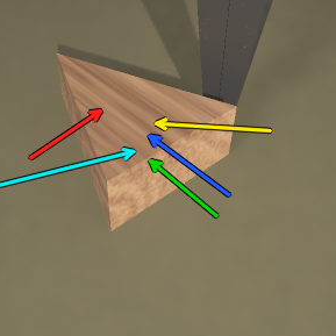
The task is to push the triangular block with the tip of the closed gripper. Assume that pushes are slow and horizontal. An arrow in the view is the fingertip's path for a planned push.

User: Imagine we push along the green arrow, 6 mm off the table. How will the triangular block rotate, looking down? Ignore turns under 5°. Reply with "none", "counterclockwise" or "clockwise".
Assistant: none
